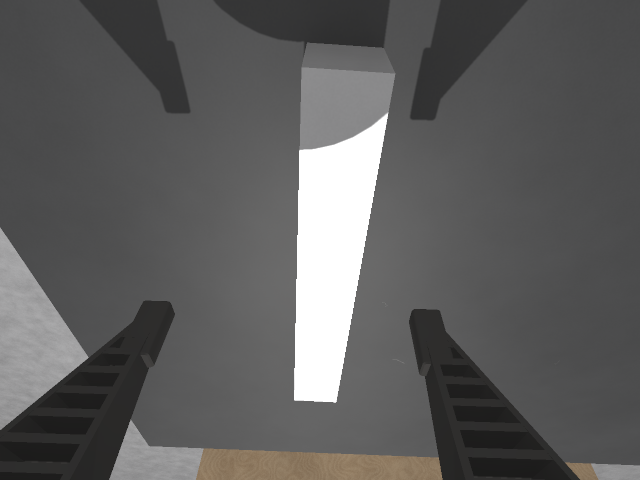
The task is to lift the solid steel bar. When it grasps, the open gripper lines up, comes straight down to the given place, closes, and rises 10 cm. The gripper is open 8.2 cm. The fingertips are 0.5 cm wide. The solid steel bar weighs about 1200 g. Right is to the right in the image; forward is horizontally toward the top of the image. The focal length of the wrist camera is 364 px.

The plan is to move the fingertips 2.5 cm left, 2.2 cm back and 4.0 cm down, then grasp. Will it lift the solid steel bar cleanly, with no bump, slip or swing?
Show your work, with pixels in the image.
Open fingertips: (160, 270) and (334, 275)
Their height above the table: 1.9 cm
Way in: a finger hits the solid steel bar at (354, 297).
Answer: No

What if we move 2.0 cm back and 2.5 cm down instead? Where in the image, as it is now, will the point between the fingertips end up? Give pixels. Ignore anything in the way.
(298, 295)

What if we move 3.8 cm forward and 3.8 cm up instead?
(266, 341)

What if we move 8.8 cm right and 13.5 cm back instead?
(454, 462)

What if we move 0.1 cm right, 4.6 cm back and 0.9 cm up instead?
(296, 401)
